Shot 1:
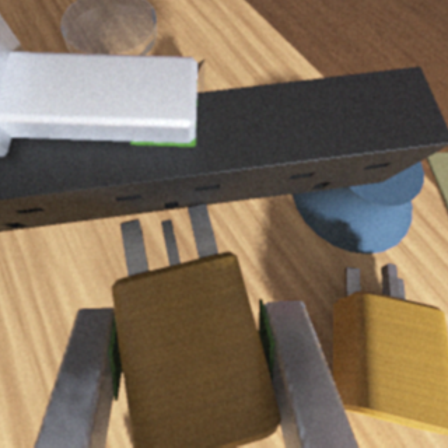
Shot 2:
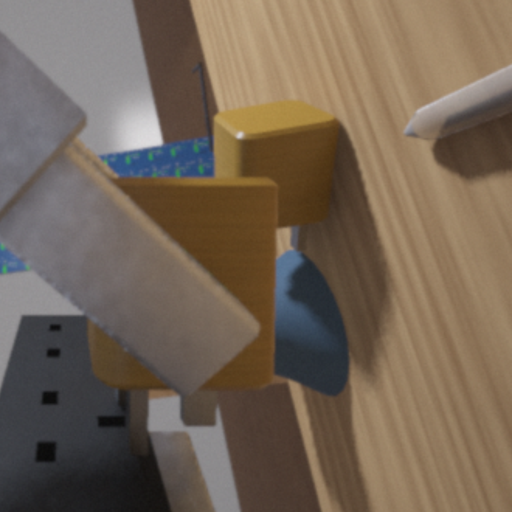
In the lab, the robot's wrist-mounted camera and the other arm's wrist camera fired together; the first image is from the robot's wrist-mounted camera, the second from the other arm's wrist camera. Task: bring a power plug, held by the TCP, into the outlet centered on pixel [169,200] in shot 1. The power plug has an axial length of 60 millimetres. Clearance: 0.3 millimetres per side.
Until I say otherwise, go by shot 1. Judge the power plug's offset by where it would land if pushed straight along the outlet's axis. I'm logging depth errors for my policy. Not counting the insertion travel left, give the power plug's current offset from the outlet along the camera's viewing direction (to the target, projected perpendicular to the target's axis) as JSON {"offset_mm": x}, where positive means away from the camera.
{"offset_mm": 20.5}

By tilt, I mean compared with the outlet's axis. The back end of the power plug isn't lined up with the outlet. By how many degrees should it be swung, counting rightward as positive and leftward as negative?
-6°

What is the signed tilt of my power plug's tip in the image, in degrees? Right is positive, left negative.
-6°

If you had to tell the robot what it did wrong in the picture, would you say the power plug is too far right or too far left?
I'd say it's too far left.

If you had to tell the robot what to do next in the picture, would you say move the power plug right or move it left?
I'd say move it right.

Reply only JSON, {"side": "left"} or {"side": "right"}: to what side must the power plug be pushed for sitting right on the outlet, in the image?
{"side": "right"}
